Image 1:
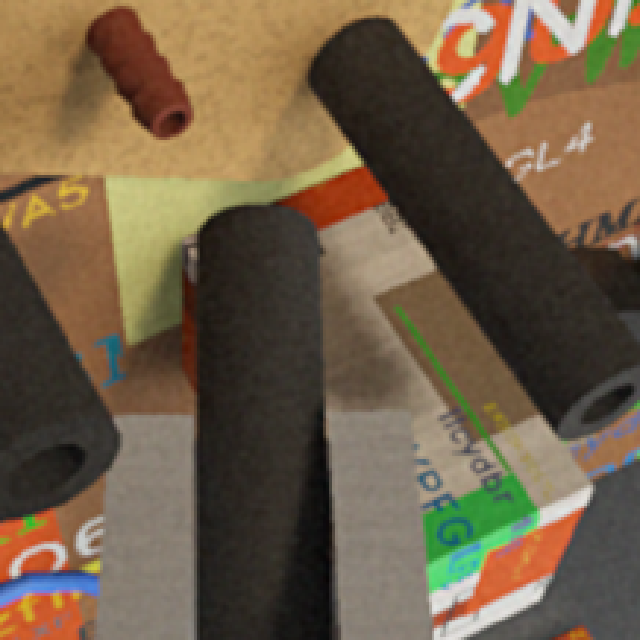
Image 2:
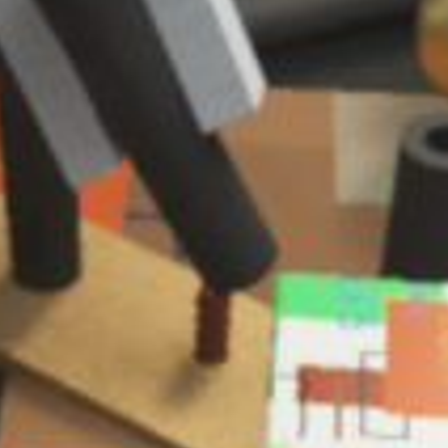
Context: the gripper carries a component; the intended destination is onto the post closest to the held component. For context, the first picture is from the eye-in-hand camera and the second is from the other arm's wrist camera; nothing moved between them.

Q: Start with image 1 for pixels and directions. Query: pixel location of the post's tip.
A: (172, 122)
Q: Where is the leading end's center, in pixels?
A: (257, 235)
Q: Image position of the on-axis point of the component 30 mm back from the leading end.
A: (262, 537)
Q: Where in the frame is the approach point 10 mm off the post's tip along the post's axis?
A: (224, 202)
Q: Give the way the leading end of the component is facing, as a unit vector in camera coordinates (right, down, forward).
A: [-0.01, -0.91, 0.42]
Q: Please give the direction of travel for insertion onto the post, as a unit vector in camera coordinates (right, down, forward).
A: [-0.47, -0.78, 0.41]
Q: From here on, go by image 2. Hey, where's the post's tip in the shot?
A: (214, 286)
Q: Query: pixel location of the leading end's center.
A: (240, 265)
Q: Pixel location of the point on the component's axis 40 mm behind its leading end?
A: (97, 12)
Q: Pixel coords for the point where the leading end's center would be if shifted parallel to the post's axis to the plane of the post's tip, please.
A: (237, 322)
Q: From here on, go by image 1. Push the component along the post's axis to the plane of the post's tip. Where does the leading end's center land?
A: (209, 162)
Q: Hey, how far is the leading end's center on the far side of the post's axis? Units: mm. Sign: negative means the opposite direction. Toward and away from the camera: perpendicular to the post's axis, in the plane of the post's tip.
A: 8.4
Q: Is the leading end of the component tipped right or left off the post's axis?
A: right
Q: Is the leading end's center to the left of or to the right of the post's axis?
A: right
